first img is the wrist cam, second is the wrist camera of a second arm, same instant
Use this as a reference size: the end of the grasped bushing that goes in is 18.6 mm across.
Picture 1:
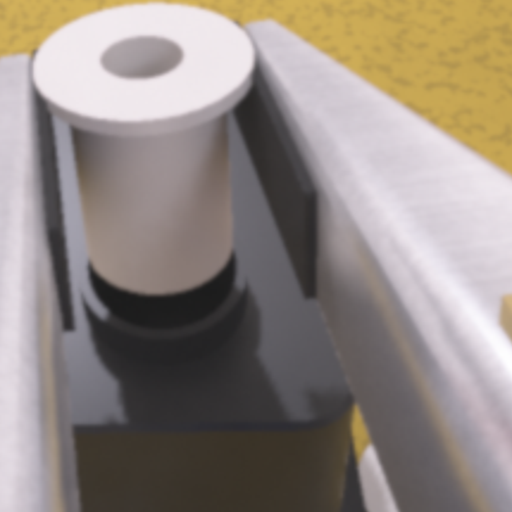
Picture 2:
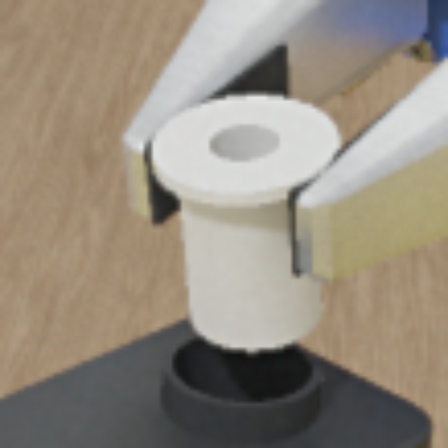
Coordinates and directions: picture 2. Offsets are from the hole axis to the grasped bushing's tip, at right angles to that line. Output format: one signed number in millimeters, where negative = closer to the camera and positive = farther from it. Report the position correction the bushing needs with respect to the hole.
-2
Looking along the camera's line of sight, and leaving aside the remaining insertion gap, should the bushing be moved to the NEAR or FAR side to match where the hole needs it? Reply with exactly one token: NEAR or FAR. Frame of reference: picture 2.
NEAR
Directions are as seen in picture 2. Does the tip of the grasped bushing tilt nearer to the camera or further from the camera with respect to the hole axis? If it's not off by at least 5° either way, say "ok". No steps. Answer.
further
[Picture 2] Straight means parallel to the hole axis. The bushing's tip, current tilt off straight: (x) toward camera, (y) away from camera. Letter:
y
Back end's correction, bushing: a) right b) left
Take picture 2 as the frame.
a
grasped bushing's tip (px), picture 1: (159, 241)
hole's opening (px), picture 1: (161, 264)
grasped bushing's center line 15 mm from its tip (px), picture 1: (150, 147)
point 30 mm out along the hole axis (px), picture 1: (147, 107)
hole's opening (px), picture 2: (241, 366)
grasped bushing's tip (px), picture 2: (255, 310)
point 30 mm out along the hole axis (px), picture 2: (253, 175)
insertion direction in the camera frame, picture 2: [0.02, 0.90, 0.44]
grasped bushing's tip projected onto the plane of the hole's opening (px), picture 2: (252, 360)
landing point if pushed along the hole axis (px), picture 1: (162, 279)
